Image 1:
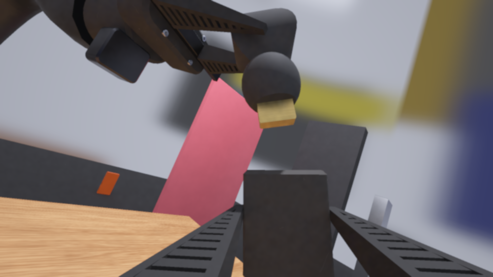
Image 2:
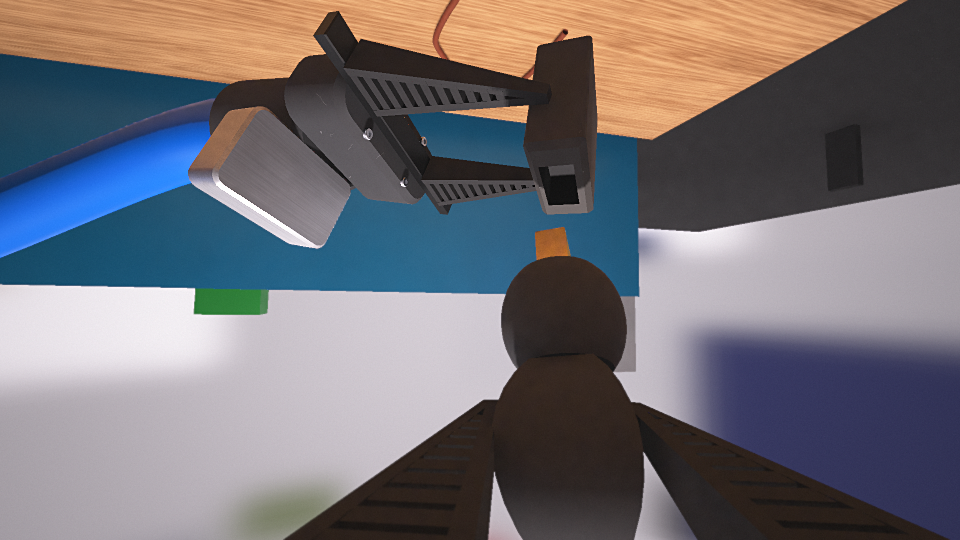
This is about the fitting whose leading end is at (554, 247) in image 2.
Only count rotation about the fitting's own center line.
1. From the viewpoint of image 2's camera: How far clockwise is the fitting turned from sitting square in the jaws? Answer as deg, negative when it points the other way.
-13
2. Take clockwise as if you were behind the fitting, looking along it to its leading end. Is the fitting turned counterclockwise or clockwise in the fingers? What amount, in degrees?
Counterclockwise, 13°
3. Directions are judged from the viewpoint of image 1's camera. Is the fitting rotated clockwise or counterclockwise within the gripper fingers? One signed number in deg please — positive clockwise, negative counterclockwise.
13
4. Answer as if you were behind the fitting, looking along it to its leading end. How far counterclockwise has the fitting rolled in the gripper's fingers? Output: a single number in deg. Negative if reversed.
13
